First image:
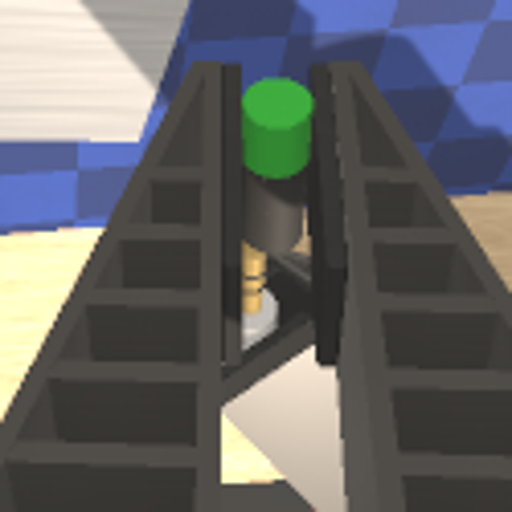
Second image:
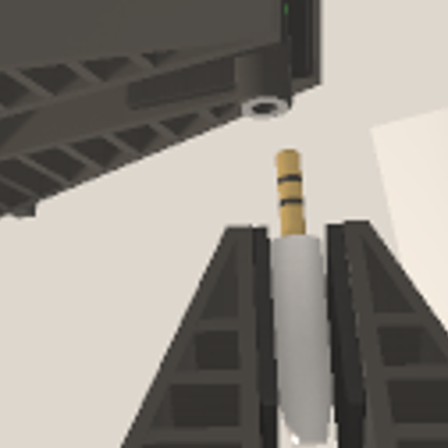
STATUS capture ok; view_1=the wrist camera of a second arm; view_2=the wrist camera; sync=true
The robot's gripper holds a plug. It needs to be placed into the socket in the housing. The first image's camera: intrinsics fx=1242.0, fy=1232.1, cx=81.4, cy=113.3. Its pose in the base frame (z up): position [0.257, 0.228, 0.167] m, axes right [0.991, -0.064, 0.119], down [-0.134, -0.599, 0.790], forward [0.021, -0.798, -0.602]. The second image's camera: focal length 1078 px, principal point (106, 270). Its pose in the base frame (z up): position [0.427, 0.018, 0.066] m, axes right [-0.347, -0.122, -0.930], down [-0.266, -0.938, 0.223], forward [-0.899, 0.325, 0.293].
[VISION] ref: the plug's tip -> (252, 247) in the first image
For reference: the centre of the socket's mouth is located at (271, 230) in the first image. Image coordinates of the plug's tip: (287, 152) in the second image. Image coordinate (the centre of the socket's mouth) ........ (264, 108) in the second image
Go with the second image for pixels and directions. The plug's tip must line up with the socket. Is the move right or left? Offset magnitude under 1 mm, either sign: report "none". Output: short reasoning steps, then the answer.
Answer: Tip at (287, 152), socket at (264, 108)
Gap along the axis ≈ 6.7 mm
Pushed straight in, it lands at (285, 109)
Its miss has a component of 20.4 px right
Scale that way ≈ 6.88 px/mm
Offset = 20.4 / 6.88 = 3.0 mm
So: left

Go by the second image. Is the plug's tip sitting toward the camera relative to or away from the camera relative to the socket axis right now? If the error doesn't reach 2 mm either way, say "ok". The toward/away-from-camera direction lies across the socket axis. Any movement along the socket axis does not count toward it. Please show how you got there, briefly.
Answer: The second image: tip at (287, 152), socket at (264, 108)
The first image: tip at (252, 247), socket at (271, 230)
Let g be the gap along the axis, d the offset away from the second image's camera, and s the offset to the right in the second image
s ≈ 3.0 mm
In the second image it looks 6.6 mm out along the axis: 0.91 g + 0.42 d = 6.6
In the first image it looks -2.3 mm across the axis (right is positive): -0.91 d - 0.42 s = -2.3
Solving: g = 6.7 mm, d = 1.1 mm
So: ok

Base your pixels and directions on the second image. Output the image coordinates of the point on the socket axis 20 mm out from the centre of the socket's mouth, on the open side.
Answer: (271, 237)

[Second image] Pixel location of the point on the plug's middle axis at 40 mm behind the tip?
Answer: (307, 426)

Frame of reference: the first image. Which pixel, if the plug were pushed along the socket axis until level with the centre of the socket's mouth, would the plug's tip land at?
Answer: (253, 216)

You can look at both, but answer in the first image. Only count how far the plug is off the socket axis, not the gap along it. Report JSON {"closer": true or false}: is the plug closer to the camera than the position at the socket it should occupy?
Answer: {"closer": false}

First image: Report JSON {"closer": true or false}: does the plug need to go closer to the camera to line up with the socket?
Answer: {"closer": true}
